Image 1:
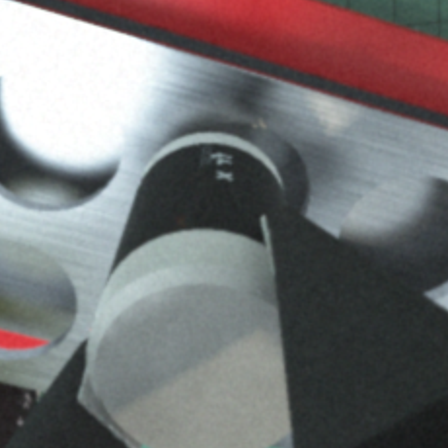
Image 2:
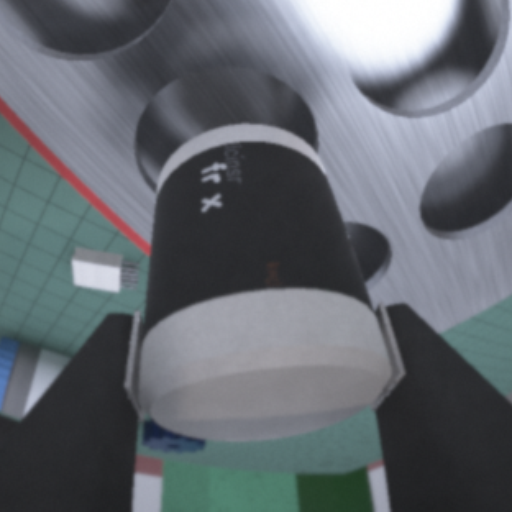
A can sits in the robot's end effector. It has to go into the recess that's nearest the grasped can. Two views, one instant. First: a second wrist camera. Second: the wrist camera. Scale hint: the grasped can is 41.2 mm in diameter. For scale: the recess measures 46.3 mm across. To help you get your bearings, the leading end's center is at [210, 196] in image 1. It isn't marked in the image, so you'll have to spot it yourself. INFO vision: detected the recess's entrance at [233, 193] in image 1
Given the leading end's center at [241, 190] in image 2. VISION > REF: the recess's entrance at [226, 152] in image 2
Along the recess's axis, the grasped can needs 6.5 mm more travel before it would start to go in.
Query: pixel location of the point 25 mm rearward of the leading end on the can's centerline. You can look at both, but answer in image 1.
[208, 256]
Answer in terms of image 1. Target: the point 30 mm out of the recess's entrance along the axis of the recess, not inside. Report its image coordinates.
[242, 263]
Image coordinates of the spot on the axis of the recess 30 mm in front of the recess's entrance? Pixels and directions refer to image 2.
[231, 241]
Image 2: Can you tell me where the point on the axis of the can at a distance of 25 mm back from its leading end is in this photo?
[251, 271]
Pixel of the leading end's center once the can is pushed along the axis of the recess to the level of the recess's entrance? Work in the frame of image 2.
[240, 174]
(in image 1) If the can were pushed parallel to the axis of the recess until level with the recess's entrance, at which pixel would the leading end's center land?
[210, 184]
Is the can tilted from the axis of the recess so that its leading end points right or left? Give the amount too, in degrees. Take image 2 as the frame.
left, 1°
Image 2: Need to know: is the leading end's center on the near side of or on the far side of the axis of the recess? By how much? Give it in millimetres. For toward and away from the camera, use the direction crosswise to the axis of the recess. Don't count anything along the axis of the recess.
far side, 7.1 mm
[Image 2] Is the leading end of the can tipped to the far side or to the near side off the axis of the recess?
near side
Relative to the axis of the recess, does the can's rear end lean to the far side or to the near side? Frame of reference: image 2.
far side
